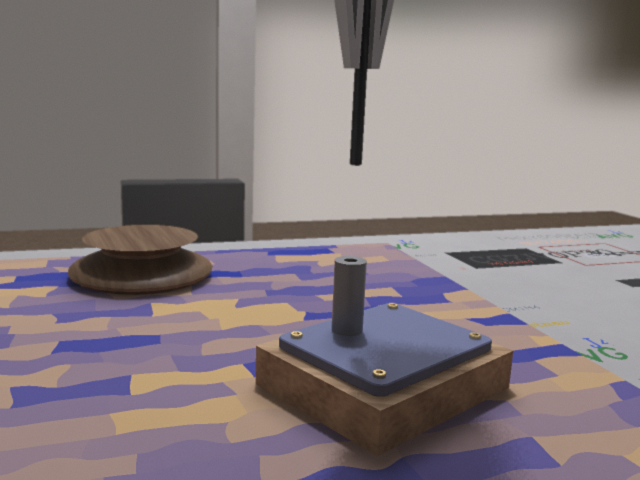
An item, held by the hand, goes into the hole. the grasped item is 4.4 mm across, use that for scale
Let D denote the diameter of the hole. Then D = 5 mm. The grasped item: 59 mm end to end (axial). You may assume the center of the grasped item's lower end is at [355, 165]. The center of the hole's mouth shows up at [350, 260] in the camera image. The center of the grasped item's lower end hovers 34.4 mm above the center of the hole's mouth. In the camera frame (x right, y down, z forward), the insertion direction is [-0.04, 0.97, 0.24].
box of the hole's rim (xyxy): [343, 258, 357, 262]
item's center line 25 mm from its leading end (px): [359, 91]
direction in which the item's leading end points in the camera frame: [-0.04, 0.97, 0.23]
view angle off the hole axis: 74.7°
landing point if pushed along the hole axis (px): [350, 260]
